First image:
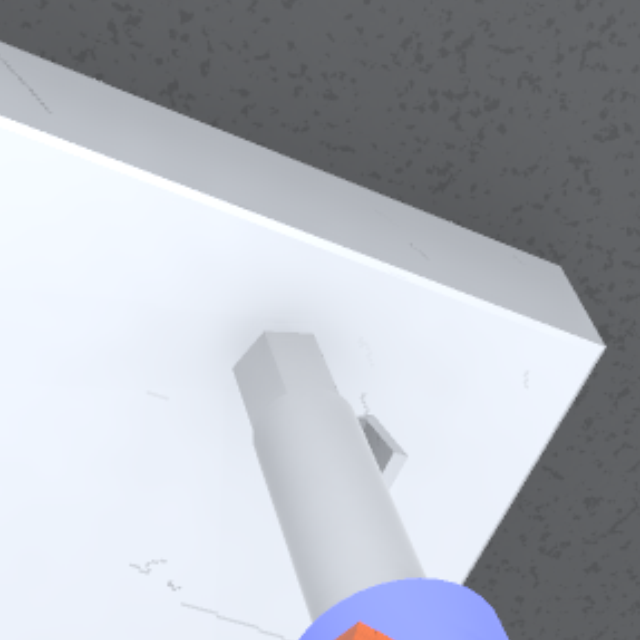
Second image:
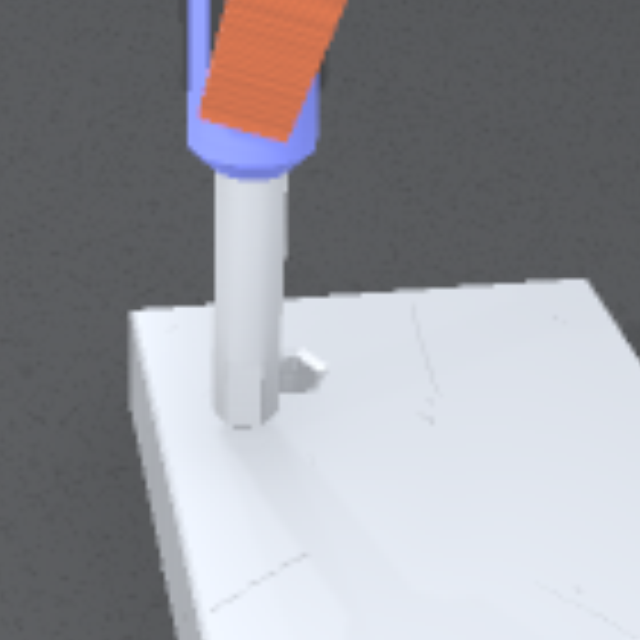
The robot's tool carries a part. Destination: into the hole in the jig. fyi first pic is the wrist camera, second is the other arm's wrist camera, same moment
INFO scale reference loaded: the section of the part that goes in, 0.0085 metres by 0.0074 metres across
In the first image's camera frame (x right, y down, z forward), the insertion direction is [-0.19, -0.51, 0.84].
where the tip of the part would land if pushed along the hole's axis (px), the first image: [278, 357]
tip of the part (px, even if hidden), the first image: [280, 366]
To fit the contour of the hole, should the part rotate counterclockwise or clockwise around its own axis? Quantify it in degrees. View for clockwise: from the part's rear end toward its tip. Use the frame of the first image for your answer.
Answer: 15° counterclockwise
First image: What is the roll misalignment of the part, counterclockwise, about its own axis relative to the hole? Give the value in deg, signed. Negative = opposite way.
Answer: -15
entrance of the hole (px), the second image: [287, 369]
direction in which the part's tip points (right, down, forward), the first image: [-0.29, -0.54, 0.79]
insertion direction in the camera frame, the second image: [0.05, 0.79, 0.61]
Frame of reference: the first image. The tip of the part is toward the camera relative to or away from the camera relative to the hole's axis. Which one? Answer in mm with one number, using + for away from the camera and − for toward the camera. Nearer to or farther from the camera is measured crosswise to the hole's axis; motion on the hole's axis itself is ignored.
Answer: -13
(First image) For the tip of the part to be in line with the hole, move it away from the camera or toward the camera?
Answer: away
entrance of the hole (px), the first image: [345, 465]
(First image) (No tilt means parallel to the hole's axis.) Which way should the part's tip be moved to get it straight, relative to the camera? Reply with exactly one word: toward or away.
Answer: away
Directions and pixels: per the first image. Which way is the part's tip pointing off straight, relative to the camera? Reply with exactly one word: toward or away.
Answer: toward
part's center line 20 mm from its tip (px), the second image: [248, 275]
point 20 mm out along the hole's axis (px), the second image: [297, 245]
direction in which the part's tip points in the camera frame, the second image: [0.06, 0.85, 0.52]
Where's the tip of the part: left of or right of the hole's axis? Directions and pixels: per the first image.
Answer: left
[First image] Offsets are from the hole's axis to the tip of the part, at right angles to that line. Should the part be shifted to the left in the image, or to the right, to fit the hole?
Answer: It should be shifted to the right.
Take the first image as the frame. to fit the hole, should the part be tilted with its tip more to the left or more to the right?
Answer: right
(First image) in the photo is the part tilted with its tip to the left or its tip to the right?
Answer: left
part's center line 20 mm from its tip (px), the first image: [334, 507]
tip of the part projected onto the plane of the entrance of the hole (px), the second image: [244, 422]
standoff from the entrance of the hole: 2 mm
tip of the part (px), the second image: [244, 413]
